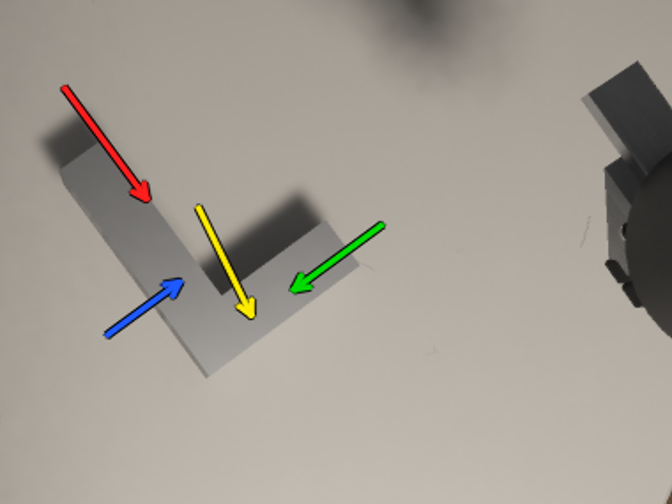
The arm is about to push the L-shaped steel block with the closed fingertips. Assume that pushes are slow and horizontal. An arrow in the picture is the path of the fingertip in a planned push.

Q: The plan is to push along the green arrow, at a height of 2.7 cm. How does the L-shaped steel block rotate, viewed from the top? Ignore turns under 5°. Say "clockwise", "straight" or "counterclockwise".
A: clockwise
